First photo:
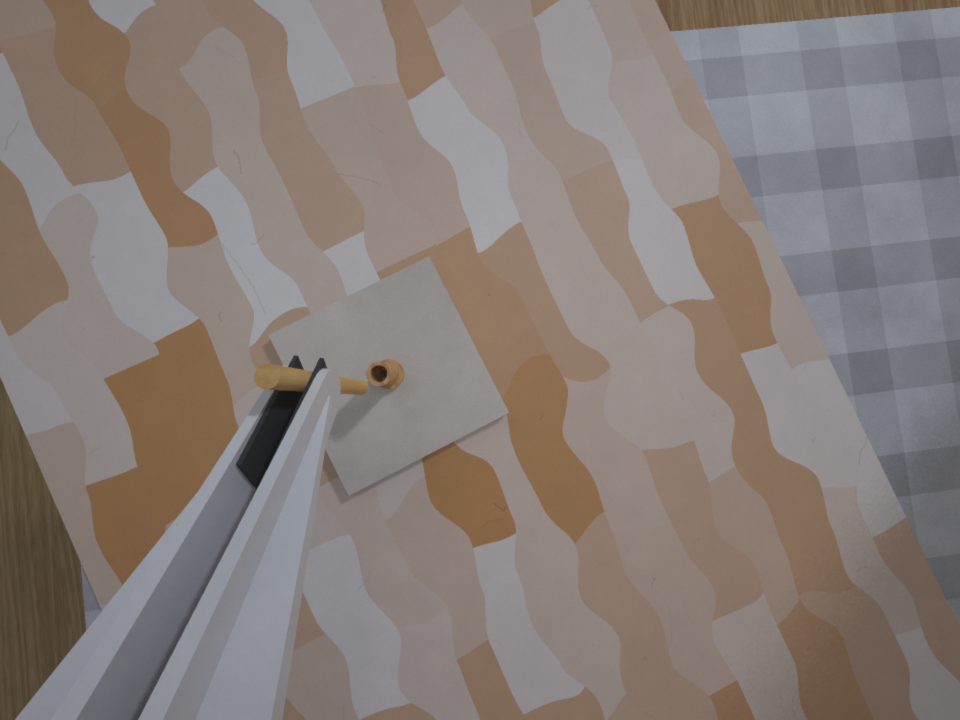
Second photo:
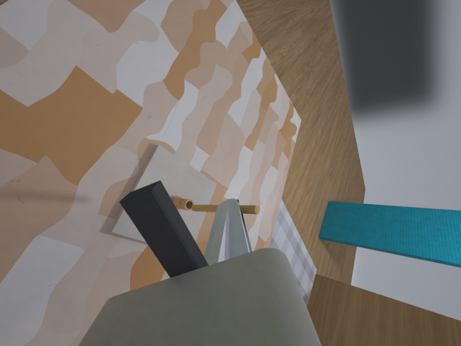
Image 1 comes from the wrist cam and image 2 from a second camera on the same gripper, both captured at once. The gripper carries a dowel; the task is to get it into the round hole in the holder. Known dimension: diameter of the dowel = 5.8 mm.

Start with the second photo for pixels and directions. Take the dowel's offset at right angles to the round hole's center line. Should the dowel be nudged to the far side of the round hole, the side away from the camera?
Yes
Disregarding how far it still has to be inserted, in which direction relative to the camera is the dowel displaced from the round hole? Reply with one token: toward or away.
toward
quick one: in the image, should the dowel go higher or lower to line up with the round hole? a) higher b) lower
a
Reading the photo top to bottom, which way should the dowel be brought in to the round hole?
Toward the top
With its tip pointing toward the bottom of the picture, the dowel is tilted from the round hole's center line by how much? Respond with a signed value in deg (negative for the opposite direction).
5
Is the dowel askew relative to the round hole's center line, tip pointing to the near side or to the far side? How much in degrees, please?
0 degrees
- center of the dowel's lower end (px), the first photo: (361, 387)
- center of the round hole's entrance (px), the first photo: (378, 373)
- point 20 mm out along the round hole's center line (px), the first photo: (367, 373)
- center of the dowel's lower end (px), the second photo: (194, 207)
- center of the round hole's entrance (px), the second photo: (189, 204)
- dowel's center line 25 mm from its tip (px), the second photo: (213, 208)
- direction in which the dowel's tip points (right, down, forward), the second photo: [-0.74, 0.10, 0.67]
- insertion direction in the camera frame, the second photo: [-0.73, 0.02, 0.69]
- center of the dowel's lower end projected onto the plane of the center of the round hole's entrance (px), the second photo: (183, 206)
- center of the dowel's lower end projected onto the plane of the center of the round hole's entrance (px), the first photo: (370, 386)
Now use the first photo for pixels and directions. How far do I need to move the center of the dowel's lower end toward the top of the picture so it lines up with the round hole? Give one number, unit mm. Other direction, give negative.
6
